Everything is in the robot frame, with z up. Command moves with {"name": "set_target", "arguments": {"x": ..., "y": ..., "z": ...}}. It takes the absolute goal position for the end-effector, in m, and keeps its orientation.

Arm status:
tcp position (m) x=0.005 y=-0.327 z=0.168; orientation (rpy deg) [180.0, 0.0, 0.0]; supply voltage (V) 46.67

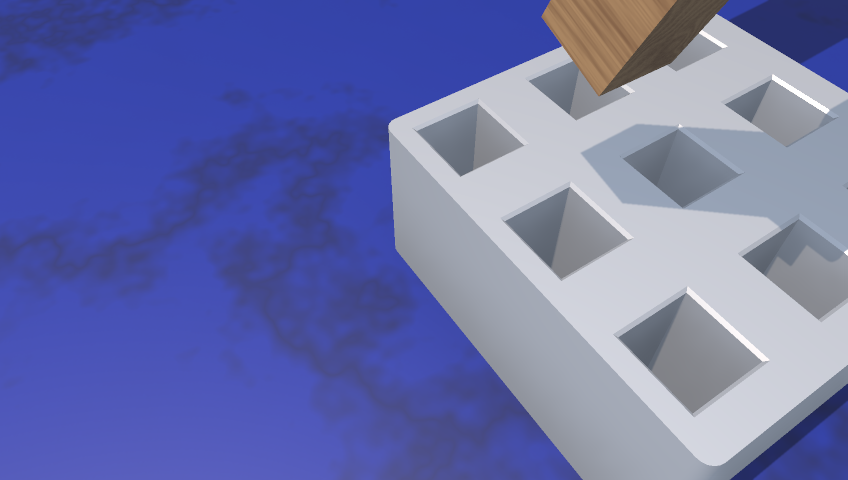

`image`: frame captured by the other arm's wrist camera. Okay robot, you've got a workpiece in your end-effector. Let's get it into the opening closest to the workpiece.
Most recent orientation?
[180.0, 0.0, 0.0]

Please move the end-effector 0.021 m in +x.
{"name": "set_target", "arguments": {"x": 0.026, "y": -0.327, "z": 0.168}}
